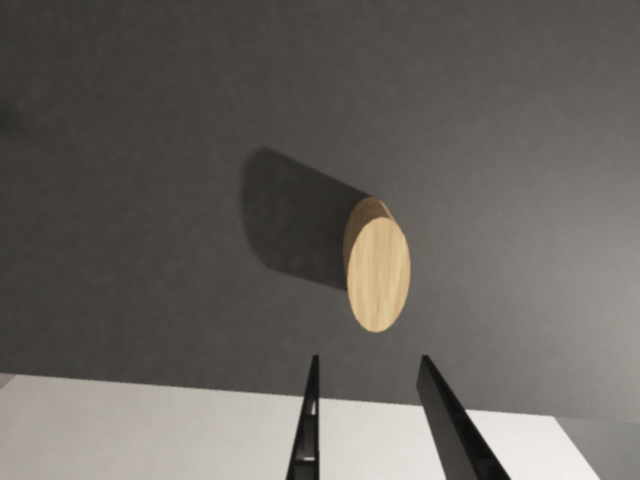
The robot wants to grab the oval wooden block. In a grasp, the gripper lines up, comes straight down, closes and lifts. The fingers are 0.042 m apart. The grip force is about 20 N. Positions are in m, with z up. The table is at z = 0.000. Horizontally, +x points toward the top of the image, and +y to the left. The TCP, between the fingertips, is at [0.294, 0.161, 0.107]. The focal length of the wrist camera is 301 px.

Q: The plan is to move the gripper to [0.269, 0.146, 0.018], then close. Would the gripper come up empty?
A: No.

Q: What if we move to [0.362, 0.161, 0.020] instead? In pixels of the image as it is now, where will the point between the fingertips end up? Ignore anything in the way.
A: [354, 166]

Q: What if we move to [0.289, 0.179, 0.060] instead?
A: [323, 310]

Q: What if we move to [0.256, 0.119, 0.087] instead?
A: [437, 392]

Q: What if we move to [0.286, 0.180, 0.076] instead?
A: [322, 334]

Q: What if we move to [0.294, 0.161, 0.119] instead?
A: [373, 396]

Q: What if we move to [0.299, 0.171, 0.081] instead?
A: [341, 319]

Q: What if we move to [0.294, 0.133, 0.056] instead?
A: [403, 298]

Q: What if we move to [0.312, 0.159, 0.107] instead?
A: [375, 337]
